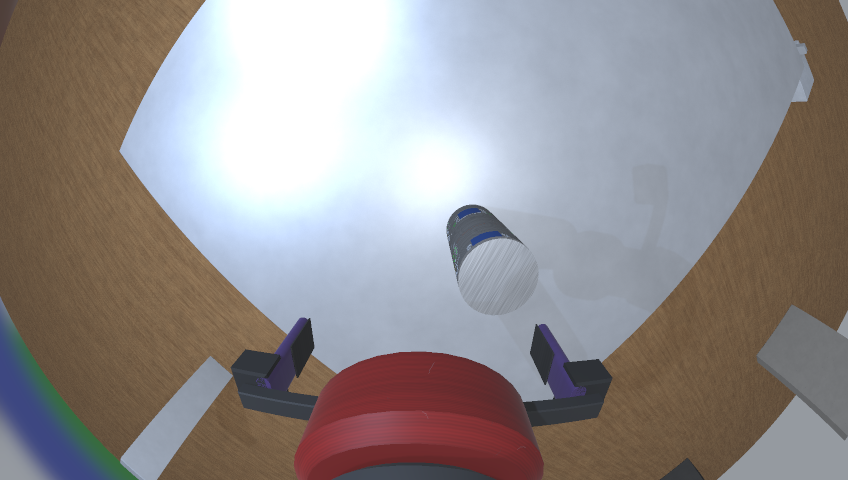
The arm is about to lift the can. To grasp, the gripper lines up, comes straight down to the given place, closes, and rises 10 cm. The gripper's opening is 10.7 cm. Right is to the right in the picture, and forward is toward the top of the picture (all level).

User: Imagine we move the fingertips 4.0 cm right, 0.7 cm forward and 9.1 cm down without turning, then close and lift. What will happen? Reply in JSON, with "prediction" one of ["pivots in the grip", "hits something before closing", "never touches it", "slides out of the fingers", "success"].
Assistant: {"prediction": "success"}

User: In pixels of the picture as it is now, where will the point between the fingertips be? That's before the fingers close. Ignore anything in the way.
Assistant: (479, 262)

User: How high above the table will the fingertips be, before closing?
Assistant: 10.2 cm

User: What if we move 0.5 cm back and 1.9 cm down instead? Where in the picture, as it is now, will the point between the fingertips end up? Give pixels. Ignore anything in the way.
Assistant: (423, 327)

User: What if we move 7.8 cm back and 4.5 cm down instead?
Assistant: (423, 396)

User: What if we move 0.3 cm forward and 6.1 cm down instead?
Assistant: (423, 283)

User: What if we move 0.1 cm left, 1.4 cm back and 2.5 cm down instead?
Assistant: (421, 337)

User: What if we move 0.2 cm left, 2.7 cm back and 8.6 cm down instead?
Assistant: (422, 307)

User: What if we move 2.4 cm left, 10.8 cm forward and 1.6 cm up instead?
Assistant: (353, 86)

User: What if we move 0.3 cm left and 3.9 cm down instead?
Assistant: (418, 302)

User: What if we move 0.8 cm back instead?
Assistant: (422, 353)
